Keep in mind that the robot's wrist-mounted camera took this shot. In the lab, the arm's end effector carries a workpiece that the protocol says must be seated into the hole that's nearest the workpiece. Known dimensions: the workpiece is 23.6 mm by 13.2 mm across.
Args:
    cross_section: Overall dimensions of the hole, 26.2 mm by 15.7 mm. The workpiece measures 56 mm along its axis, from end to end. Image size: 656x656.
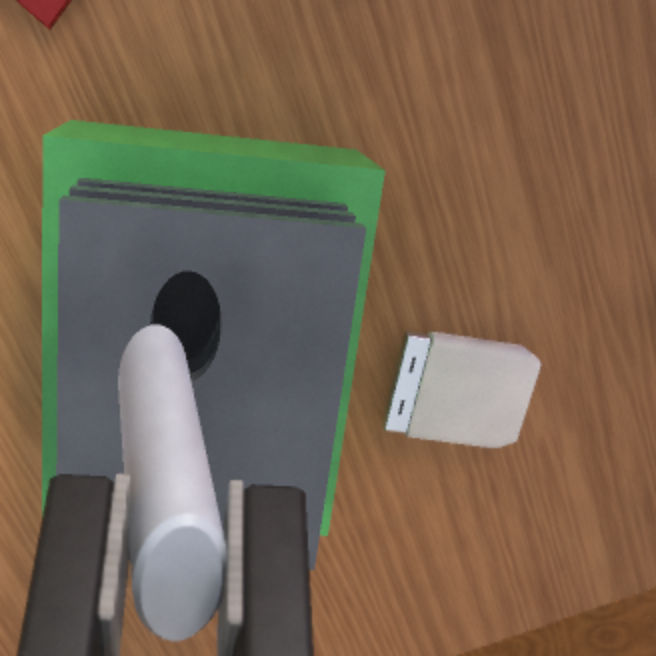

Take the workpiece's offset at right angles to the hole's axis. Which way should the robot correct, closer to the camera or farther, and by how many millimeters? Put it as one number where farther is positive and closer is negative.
-1.6 mm

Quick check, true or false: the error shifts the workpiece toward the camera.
False
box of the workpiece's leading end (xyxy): [123, 328, 181, 423]

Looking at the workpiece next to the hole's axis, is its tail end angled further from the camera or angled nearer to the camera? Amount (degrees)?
8° further
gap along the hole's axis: 27.0 mm

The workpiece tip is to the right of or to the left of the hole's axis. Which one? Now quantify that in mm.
5.5 mm left

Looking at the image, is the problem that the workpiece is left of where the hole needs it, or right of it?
It's left of it.

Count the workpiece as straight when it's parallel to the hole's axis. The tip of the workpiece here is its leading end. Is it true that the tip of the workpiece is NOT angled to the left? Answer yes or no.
no
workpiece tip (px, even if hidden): [152, 377]
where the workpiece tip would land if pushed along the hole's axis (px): [160, 332]
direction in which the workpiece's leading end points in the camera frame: [-0.18, -0.53, 0.83]
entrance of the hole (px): [185, 328]
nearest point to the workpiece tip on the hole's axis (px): [182, 372]

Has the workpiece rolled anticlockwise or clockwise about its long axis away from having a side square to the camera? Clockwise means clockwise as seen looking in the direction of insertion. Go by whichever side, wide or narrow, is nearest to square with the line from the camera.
clockwise
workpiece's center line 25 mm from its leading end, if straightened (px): [143, 433]
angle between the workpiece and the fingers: 20°
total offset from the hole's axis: 5.7 mm
